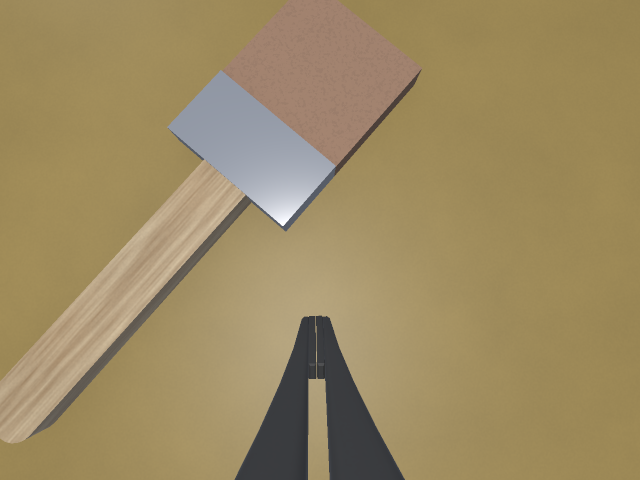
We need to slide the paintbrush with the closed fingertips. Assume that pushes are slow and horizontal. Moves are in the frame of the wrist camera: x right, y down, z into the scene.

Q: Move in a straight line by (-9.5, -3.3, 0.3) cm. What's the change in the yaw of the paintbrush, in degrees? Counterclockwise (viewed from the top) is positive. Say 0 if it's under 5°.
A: -30

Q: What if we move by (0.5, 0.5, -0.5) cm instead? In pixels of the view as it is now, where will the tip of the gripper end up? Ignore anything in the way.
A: (332, 339)

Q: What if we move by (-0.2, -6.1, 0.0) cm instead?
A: (308, 134)

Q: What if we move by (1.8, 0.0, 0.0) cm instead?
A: (372, 322)

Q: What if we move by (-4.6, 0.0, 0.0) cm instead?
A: (173, 322)
